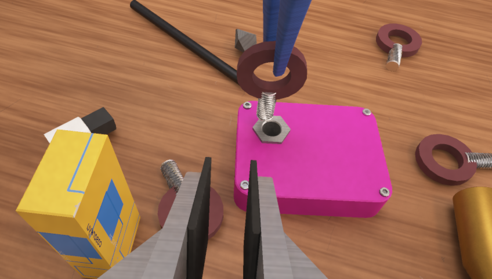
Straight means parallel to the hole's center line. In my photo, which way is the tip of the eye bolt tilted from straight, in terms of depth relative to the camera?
Away from the camera

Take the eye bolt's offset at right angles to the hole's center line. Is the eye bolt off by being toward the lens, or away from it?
Away from the lens, 3.3 mm.

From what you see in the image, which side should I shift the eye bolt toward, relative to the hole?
The right

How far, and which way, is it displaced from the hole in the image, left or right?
5.3 mm left
